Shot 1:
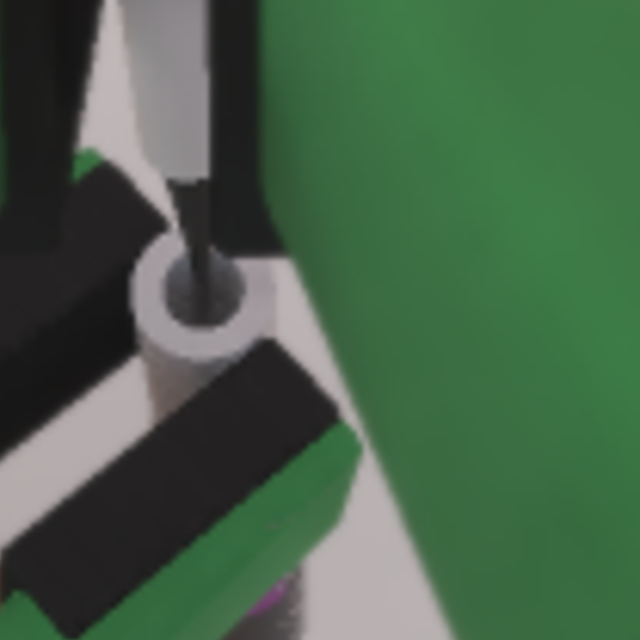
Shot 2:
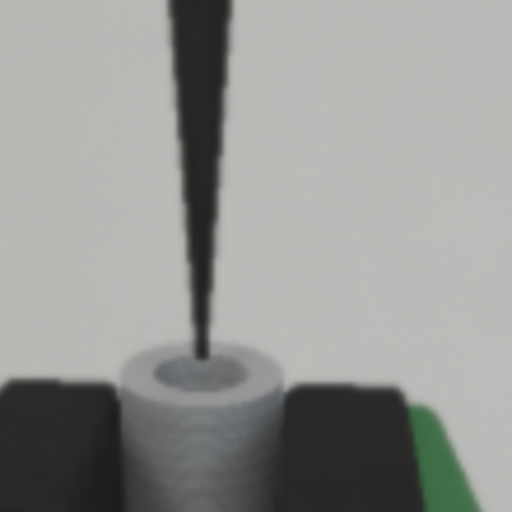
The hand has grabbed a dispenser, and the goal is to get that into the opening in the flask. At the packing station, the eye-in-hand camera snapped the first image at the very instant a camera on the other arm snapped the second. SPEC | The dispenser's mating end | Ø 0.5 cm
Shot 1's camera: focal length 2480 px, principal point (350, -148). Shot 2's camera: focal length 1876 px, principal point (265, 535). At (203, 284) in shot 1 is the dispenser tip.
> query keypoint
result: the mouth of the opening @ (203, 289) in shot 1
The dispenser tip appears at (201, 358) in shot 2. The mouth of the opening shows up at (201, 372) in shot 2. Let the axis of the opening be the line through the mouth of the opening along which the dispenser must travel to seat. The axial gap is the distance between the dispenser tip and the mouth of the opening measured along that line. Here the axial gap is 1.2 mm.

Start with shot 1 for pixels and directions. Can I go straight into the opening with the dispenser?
Yes. It's lined up and straight, so push it straight in.
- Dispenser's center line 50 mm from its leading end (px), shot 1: (177, 28)
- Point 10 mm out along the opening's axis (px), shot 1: (199, 247)
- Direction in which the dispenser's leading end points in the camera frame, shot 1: [-0.02, 0.49, 0.87]
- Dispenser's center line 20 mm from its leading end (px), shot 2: (200, 87)
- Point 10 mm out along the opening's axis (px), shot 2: (201, 243)
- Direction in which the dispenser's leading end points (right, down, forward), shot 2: [-0.01, 0.88, 0.48]
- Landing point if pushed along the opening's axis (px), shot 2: (201, 372)
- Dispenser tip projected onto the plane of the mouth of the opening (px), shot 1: (203, 289)
